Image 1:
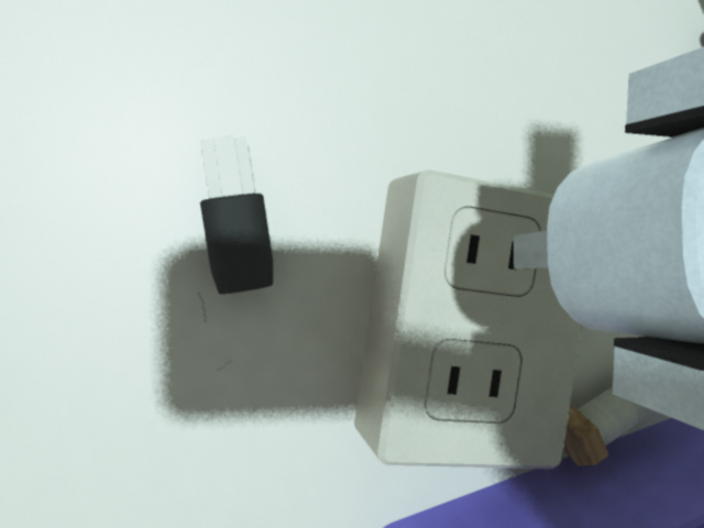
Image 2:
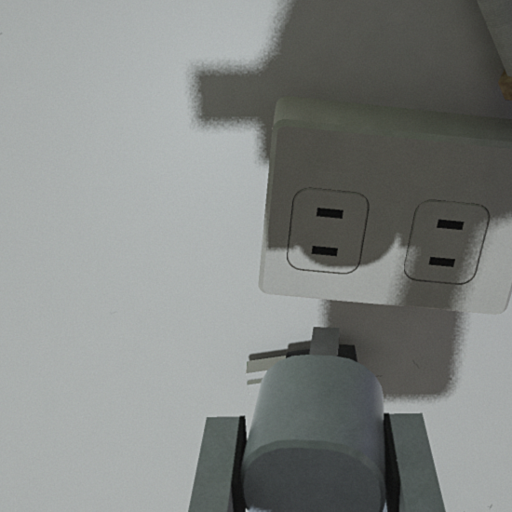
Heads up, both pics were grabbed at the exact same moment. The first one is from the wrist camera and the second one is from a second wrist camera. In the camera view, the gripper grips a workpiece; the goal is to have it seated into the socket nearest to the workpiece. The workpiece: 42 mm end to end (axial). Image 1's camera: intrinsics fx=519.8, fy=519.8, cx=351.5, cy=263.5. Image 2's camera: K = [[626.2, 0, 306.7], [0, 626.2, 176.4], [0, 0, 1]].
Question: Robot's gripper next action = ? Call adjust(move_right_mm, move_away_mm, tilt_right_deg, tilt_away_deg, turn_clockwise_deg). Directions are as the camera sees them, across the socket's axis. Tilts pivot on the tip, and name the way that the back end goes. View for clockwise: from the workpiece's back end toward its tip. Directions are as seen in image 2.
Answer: adjust(1.9, -11.9, 6, 1, 7)

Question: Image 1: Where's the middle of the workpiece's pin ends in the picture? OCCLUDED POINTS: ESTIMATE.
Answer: (544, 252)

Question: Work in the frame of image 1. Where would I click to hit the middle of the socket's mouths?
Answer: (494, 252)

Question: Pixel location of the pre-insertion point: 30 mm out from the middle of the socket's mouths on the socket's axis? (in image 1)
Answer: (568, 258)

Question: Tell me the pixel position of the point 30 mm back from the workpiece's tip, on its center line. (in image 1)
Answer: (683, 240)

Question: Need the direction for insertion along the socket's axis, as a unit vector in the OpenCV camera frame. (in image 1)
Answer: [-0.27, -0.06, 0.96]

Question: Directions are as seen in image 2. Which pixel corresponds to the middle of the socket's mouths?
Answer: (327, 232)

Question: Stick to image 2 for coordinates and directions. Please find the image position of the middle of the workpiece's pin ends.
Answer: (326, 350)

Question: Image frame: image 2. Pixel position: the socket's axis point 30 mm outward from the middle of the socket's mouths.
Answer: (331, 290)

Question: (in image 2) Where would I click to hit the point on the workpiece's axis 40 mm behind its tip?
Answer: (312, 487)

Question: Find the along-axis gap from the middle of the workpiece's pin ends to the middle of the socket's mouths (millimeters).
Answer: 38.2 mm

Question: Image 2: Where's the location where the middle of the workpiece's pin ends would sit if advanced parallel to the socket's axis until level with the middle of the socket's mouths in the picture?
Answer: (322, 267)

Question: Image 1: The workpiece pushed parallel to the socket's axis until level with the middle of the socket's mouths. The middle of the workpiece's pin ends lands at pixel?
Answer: (453, 246)
